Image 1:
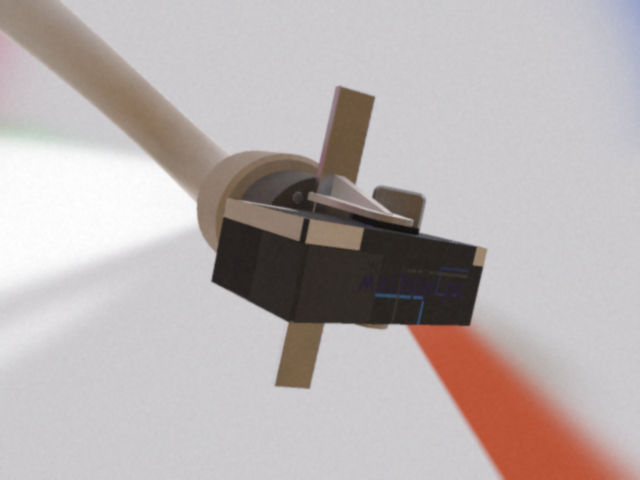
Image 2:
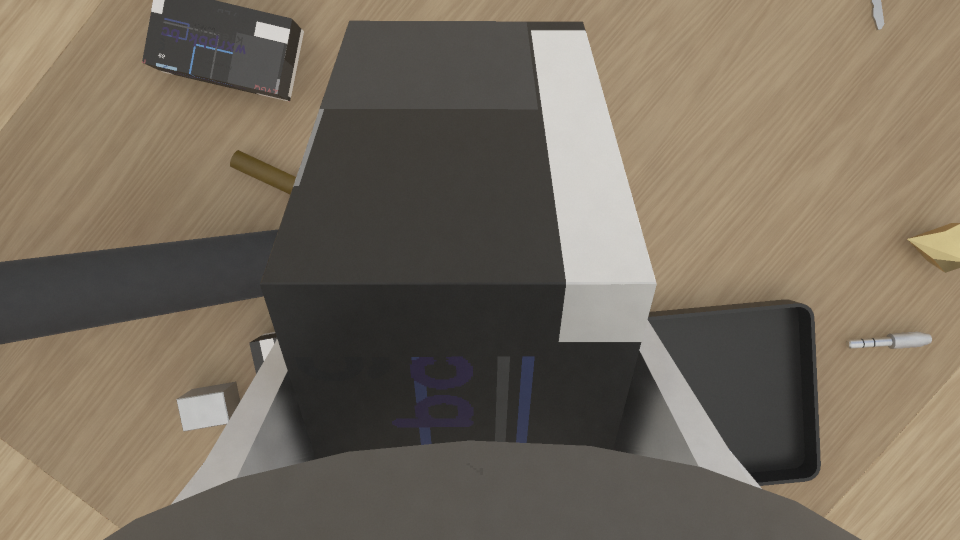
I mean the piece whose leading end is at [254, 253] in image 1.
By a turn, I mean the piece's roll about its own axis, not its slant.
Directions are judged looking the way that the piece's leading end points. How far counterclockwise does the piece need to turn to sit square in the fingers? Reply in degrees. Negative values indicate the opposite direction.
1.3
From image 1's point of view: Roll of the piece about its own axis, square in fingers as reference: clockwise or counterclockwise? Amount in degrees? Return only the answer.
Counterclockwise, 1.3°
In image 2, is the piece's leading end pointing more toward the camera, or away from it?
Away
